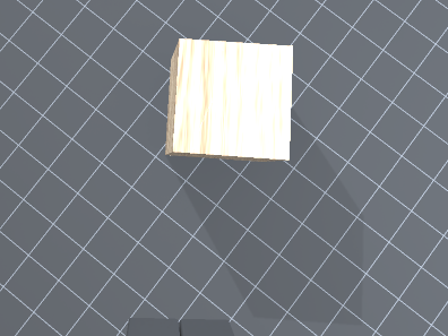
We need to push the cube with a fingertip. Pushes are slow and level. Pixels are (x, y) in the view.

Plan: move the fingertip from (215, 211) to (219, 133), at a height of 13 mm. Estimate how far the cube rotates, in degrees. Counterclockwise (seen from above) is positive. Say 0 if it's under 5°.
0
